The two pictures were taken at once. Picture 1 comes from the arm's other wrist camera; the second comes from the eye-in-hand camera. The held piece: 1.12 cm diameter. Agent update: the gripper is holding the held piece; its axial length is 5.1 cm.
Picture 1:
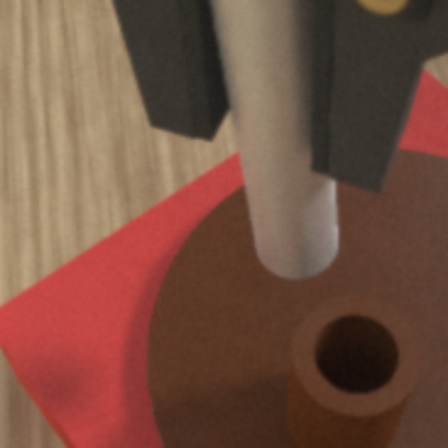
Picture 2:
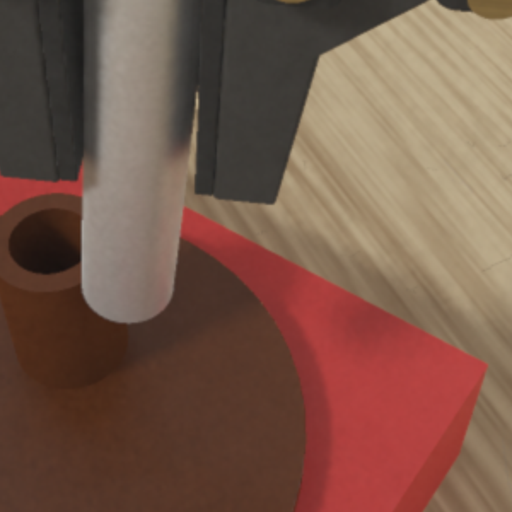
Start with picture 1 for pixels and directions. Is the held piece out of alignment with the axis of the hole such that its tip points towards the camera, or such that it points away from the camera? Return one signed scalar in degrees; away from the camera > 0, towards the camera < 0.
-2.5
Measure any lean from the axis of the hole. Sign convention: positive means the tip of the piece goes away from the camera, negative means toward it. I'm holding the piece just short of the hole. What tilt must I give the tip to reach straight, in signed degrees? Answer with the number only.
2.5
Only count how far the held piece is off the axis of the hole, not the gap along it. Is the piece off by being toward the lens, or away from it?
Away from the lens, 12 mm.
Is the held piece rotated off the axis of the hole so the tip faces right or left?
Right
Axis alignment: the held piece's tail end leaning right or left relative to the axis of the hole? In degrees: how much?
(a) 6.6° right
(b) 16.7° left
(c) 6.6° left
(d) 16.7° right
c
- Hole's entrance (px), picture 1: (356, 353)
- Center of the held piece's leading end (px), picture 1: (297, 243)
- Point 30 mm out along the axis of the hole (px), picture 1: (383, 242)
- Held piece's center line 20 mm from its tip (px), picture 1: (286, 152)
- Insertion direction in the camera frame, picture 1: [-0.02, 0.54, 0.84]
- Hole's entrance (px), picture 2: (50, 240)
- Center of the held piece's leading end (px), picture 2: (127, 284)
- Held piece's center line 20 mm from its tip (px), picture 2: (134, 177)
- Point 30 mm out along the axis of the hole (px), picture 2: (14, 70)
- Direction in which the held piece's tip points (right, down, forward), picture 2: [-0.04, 0.62, 0.78]
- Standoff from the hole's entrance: 0.005 m
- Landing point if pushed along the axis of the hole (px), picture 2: (130, 308)
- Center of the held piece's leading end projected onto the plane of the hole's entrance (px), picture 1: (295, 261)
